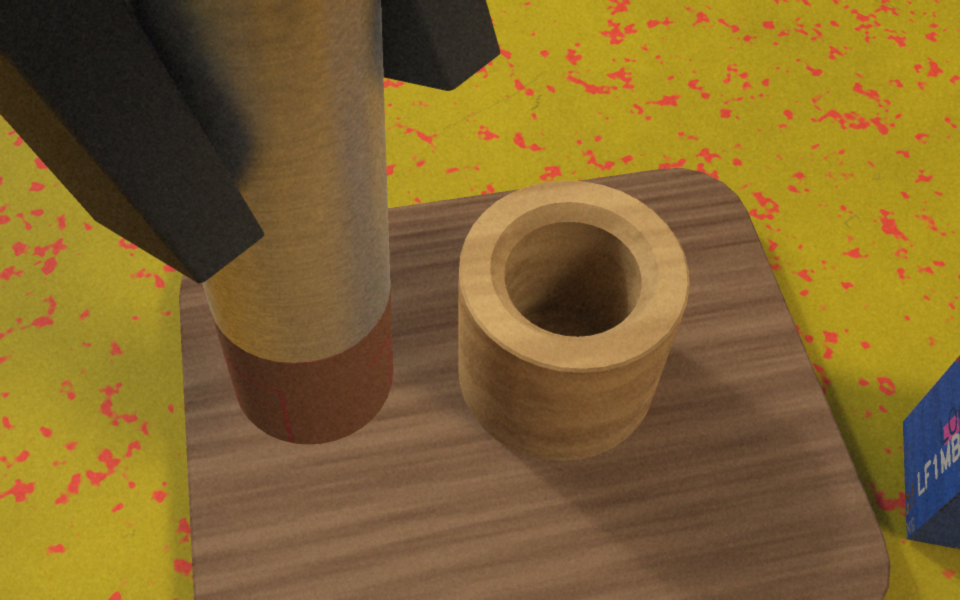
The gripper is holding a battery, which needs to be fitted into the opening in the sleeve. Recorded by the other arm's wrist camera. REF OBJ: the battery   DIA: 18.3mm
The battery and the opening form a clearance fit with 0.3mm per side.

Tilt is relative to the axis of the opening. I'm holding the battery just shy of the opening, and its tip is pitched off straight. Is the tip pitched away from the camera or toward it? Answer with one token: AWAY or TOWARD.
TOWARD
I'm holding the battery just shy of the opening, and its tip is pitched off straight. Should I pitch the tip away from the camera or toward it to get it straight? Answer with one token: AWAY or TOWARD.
AWAY
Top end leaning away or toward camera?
away
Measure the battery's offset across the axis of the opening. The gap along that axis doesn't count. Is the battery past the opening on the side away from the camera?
No
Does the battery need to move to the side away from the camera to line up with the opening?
Yes
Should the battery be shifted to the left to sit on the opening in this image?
No
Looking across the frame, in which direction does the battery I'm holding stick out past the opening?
To the left.
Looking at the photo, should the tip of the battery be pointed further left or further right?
It should be pointed further right.
